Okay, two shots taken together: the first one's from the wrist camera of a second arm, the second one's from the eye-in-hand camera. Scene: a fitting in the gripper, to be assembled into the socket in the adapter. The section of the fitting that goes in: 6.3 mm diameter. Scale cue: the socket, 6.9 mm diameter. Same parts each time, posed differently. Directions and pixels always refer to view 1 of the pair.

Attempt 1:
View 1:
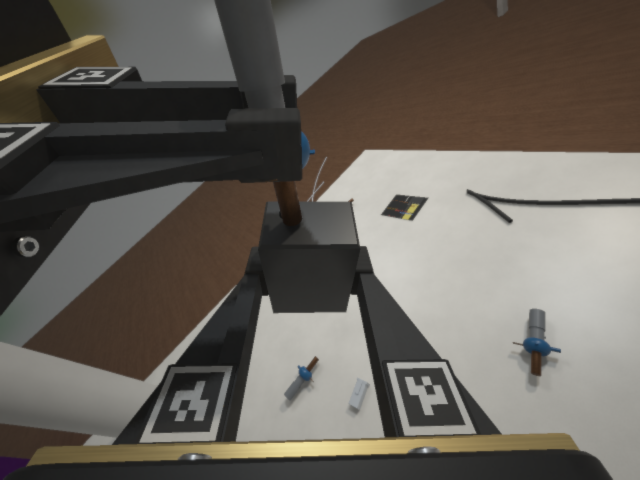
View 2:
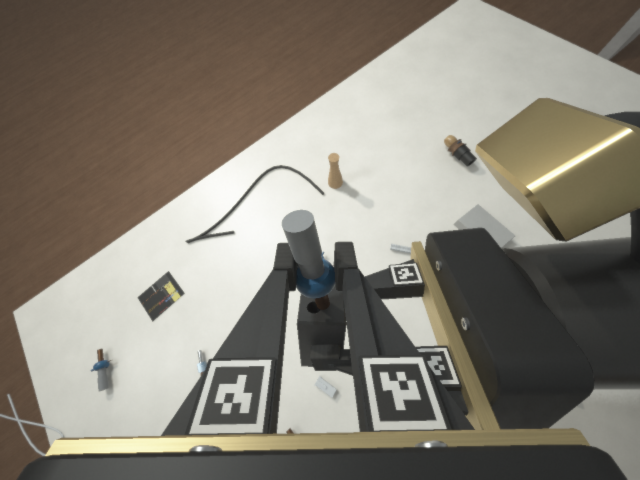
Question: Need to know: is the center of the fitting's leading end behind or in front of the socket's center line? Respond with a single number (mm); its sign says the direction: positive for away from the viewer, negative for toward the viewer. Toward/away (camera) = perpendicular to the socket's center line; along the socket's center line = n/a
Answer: -4.5

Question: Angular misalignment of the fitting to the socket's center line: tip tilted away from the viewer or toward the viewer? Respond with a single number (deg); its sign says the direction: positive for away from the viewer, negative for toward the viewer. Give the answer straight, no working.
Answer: -10

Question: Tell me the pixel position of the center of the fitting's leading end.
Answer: (292, 220)

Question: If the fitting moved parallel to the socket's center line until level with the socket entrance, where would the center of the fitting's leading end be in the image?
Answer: (292, 222)

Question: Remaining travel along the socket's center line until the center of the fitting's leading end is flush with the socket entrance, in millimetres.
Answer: 0.8 mm

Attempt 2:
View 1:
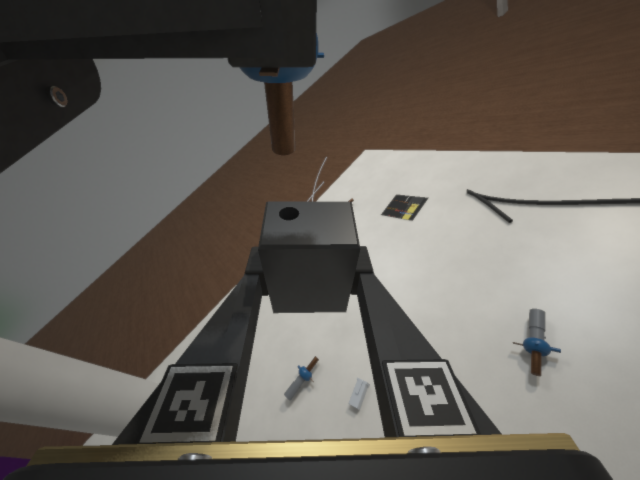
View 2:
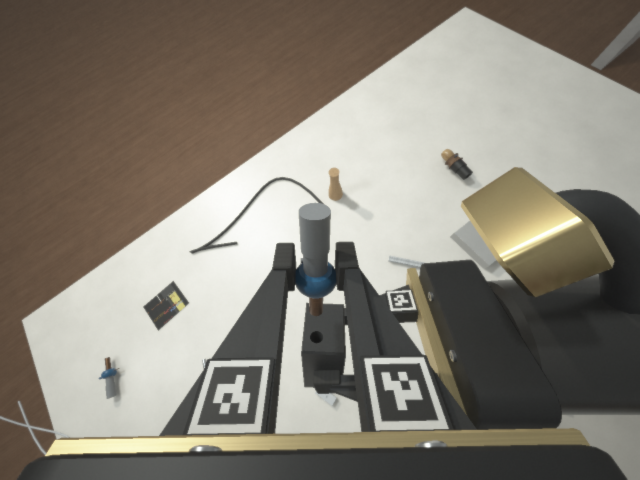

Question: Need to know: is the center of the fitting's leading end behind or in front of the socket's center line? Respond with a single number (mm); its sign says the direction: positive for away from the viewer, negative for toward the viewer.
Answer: 0.0

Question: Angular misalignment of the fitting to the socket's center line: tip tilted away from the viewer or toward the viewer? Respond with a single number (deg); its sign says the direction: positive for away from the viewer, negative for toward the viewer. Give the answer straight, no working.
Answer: 0

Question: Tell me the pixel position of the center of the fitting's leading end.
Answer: (283, 149)

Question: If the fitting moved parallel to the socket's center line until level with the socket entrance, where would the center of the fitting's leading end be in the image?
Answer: (289, 213)

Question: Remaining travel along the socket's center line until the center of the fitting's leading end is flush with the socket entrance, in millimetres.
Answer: 22.6 mm

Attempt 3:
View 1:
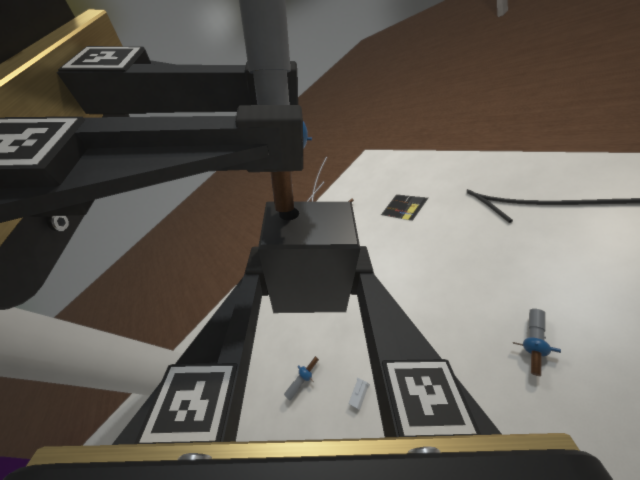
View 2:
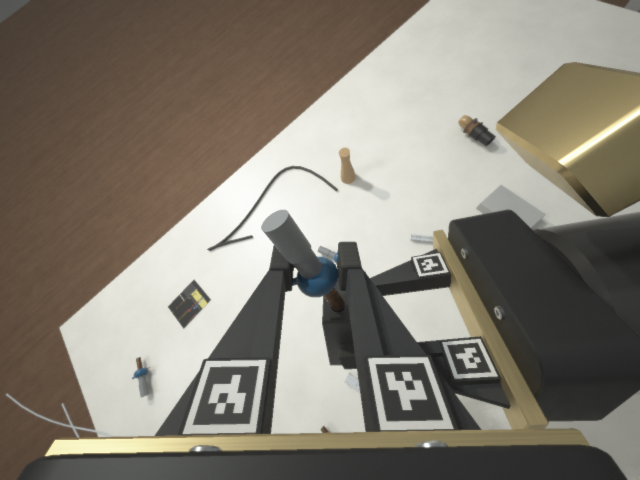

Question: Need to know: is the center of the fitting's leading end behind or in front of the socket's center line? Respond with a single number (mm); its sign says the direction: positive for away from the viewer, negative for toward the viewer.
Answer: -0.3

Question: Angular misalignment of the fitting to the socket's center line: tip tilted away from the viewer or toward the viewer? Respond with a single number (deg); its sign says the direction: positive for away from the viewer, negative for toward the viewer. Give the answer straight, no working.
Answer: -20

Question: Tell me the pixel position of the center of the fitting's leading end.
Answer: (284, 208)

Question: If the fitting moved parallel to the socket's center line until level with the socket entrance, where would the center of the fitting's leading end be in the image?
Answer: (285, 214)

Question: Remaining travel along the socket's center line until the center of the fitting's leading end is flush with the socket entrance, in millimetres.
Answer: 2.4 mm

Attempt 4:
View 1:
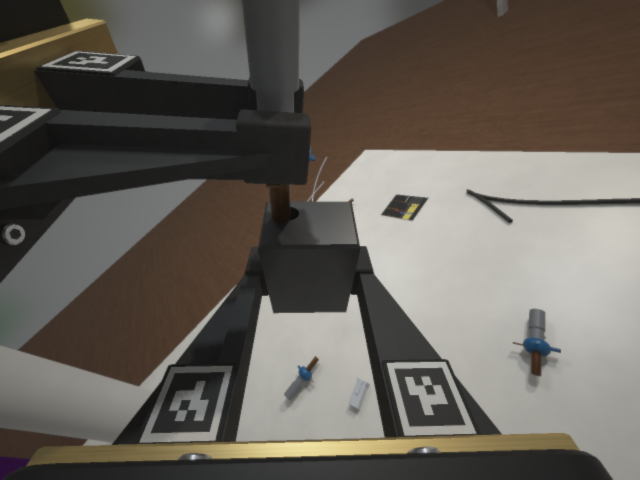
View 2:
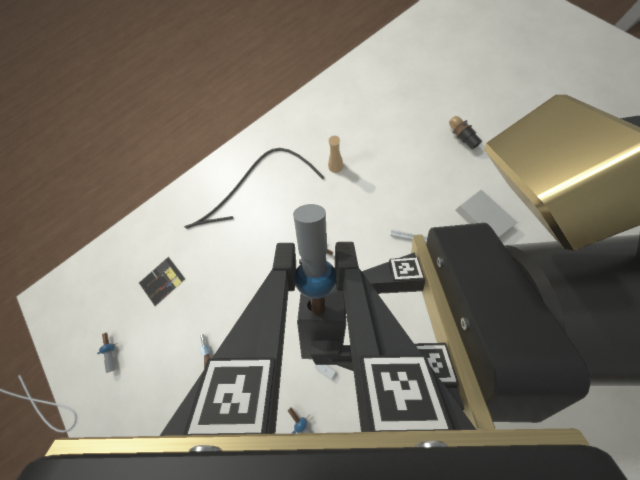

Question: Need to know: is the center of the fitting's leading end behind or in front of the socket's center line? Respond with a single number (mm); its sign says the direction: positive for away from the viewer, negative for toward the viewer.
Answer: -1.9

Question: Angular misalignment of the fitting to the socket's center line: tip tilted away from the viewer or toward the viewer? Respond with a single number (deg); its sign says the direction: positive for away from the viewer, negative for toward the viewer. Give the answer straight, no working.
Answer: -3

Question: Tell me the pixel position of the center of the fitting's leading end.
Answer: (281, 217)

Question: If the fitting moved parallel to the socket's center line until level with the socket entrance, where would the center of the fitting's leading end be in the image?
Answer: (281, 217)

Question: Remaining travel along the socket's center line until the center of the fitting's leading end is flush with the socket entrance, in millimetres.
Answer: 0.4 mm

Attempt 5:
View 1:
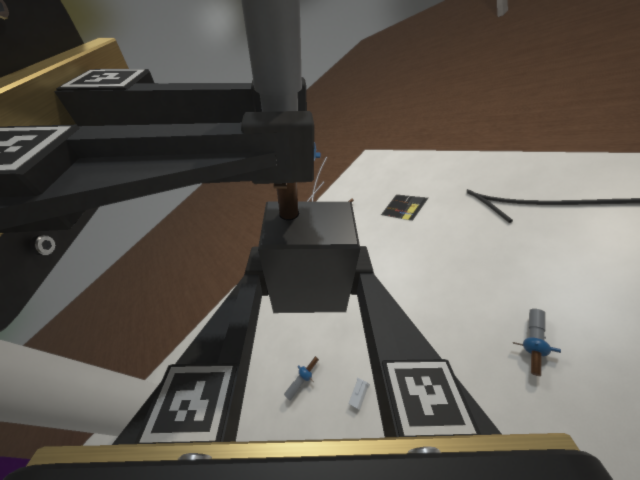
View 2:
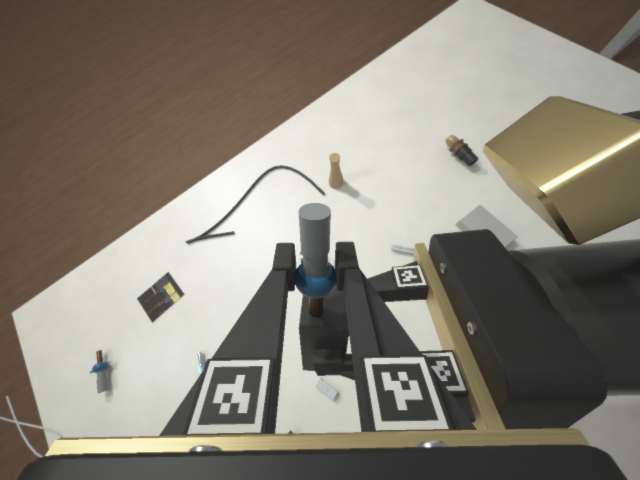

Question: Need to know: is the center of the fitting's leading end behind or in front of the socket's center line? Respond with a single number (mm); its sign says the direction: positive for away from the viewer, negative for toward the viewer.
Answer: 0.0

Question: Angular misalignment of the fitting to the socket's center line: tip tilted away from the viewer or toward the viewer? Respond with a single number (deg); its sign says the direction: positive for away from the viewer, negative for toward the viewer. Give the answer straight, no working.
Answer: 0

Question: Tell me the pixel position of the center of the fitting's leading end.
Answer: (289, 213)

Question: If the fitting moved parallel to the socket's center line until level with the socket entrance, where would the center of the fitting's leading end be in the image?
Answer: (289, 213)

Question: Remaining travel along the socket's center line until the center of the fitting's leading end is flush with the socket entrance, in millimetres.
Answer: 0.1 mm

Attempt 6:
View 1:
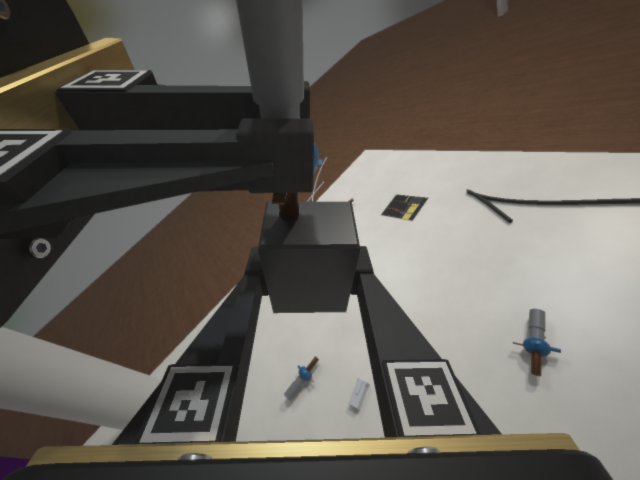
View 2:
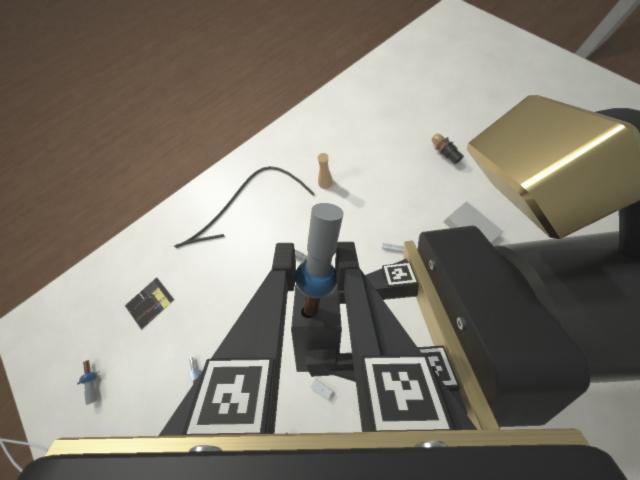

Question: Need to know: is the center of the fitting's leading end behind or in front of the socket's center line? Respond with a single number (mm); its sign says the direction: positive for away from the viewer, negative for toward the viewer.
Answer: -1.2

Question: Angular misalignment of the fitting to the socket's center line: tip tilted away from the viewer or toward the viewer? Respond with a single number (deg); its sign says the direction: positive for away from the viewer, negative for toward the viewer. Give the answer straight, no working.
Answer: +7

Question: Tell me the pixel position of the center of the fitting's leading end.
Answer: (289, 214)

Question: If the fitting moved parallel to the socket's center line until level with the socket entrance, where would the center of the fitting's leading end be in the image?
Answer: (289, 215)

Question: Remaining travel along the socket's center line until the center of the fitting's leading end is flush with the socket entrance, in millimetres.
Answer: 0.5 mm
